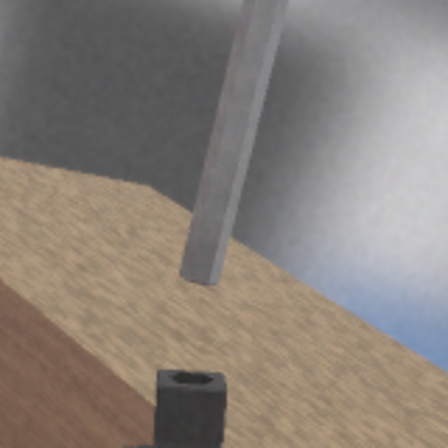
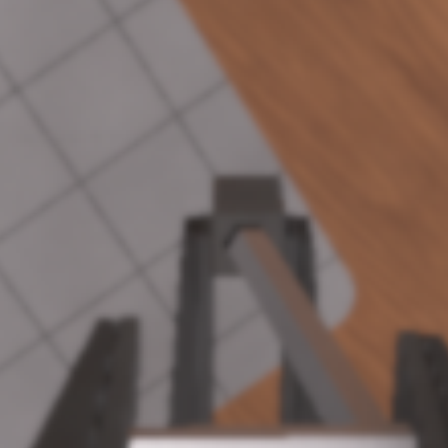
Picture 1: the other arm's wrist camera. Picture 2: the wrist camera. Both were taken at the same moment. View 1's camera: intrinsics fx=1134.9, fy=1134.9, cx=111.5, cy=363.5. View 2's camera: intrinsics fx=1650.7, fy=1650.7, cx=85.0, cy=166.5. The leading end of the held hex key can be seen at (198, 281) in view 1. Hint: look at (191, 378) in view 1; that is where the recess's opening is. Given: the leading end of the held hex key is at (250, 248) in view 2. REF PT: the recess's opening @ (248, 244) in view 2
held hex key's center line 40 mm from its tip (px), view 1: (261, 19)
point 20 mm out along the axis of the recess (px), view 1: (199, 252)
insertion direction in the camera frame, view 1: [-0.04, 0.96, 0.27]
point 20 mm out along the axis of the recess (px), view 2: (248, 285)
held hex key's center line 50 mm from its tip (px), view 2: (332, 383)
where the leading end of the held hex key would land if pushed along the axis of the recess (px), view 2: (249, 220)
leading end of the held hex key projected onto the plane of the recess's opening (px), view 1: (192, 372)

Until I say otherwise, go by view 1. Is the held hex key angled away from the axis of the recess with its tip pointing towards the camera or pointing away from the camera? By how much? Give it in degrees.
0°

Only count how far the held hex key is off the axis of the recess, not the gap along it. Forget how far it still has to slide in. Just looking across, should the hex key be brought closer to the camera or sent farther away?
closer

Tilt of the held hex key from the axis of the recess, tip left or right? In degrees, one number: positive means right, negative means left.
-10
